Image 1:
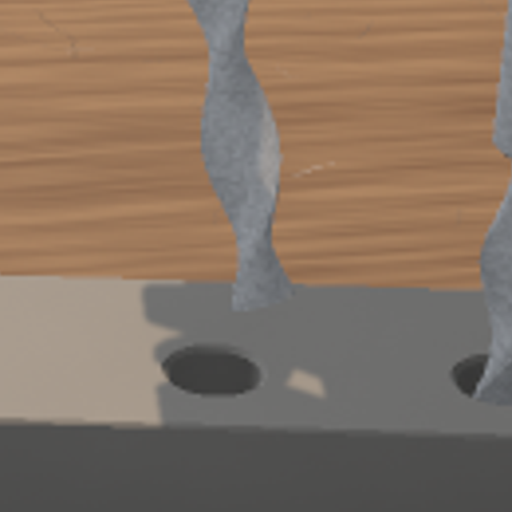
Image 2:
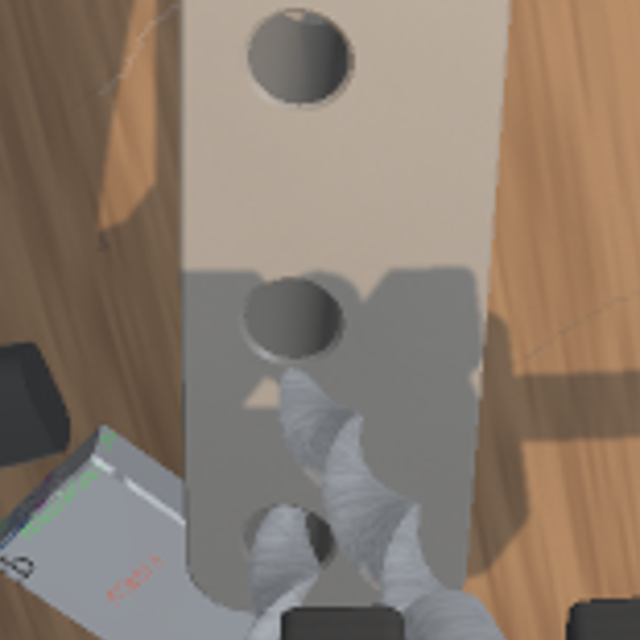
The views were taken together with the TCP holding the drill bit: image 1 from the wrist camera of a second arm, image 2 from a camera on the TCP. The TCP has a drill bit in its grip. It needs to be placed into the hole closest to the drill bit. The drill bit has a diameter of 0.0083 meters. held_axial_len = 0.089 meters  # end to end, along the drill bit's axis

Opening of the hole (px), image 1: [214, 369]
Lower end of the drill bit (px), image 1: [263, 302]
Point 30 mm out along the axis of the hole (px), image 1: [228, 112]
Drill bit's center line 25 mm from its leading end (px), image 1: [229, 71]
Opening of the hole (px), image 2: [291, 322]
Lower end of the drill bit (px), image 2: [306, 397]
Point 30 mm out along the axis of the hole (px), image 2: [267, 487]
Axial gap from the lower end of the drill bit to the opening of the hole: 7.2 mm
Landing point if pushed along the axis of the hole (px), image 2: [310, 361]
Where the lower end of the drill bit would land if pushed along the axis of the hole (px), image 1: [259, 361]

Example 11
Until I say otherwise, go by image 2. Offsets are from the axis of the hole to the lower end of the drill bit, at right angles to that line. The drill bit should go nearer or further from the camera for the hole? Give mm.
Nearer, 4.7 mm.

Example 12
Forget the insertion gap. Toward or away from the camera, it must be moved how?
Toward the camera

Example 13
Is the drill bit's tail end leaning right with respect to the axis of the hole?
Yes

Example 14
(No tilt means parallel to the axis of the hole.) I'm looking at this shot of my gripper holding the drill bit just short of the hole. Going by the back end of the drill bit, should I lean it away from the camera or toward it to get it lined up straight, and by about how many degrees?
Away from the camera, 12.7°

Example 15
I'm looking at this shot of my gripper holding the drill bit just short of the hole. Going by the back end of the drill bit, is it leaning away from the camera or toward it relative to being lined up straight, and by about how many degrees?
Toward the camera, 12.7°

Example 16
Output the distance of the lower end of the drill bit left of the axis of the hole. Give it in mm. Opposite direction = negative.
-2.7
